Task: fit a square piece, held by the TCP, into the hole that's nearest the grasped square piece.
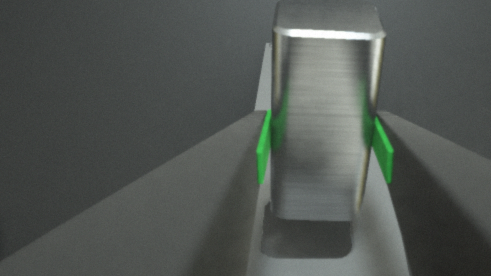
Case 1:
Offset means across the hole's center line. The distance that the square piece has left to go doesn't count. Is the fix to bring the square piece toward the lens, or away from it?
Toward the lens, 4 mm.
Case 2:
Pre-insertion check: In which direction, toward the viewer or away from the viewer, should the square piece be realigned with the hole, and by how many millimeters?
Toward the viewer, 4 mm
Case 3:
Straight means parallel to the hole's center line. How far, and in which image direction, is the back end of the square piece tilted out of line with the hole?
2° to the right
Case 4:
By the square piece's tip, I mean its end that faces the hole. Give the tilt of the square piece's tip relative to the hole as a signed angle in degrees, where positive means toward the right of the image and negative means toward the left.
-2°
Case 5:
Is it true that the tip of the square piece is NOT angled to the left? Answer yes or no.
no
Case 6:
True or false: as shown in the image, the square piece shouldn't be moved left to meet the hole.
False
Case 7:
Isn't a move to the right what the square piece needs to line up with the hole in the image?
No
